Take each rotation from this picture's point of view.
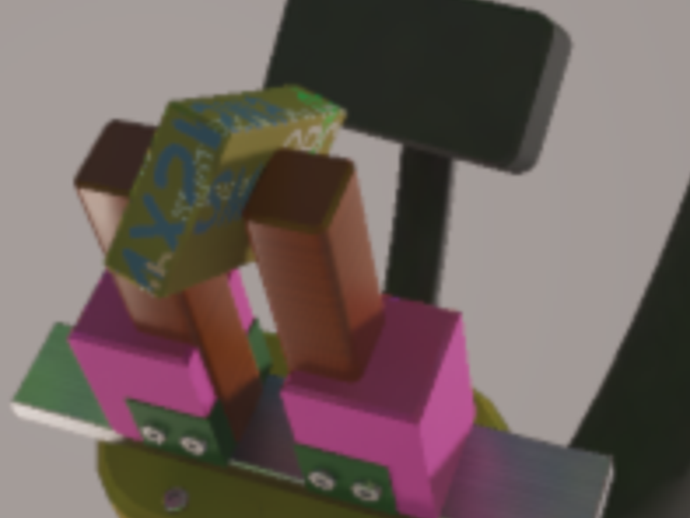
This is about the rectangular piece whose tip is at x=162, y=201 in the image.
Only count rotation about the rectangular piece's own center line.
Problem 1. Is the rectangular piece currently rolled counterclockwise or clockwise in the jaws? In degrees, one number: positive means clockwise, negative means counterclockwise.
+17
